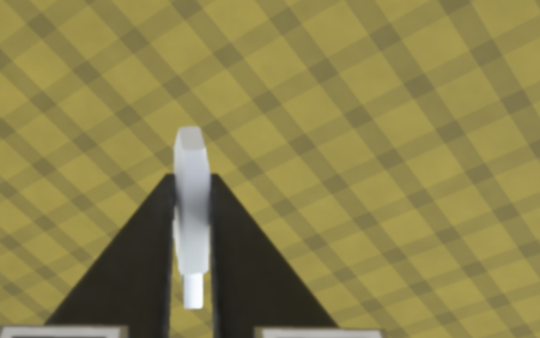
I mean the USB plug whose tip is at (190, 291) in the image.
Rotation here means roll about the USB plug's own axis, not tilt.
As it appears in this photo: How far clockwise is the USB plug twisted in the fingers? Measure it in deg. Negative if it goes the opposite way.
-7

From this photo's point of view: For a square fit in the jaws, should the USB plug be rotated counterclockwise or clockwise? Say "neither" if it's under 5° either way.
clockwise

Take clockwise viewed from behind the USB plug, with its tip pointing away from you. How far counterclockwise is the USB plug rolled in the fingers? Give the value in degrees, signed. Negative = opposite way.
7

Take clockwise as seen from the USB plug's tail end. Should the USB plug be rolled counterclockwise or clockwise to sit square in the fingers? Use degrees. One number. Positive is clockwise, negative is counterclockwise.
7
